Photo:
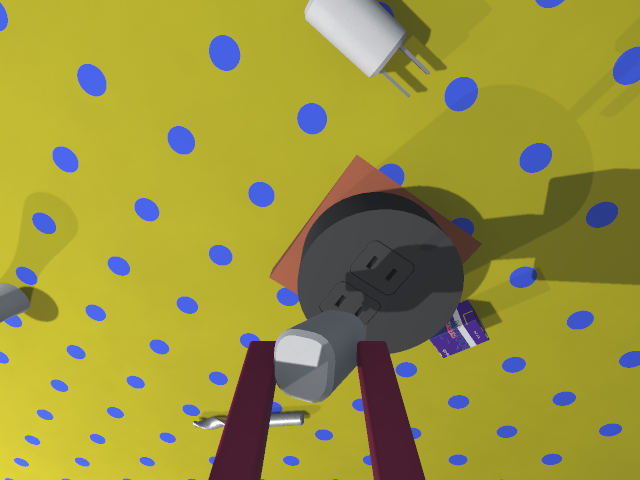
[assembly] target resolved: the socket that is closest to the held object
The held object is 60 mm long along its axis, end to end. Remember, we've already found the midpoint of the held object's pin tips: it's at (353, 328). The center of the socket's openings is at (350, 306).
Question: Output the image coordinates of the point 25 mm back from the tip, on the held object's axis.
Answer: (335, 341)
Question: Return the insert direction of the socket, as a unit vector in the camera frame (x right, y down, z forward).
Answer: [0.03, -0.38, 0.93]
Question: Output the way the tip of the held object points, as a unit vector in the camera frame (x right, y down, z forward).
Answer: [0.39, 0.00, 0.92]
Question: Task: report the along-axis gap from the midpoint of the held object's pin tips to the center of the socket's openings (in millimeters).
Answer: 19
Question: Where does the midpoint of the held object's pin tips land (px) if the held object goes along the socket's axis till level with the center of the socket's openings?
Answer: (351, 307)
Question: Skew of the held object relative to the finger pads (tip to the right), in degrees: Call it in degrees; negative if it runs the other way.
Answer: 23
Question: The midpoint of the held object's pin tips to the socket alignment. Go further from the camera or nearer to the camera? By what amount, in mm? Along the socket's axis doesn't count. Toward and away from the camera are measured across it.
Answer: 0 mm
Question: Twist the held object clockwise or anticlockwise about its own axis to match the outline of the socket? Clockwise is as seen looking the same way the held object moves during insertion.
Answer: clockwise
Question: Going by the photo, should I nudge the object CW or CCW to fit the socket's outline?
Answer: Nudge it 34° CW.
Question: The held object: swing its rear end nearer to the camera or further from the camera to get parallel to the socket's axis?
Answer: further
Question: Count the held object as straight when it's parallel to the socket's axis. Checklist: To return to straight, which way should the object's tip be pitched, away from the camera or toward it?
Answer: The tip should be pitched 24° toward the camera.
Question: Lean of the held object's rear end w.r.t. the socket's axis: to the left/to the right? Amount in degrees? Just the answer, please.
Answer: 19 deg left
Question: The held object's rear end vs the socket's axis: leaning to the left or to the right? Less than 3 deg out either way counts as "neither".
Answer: left
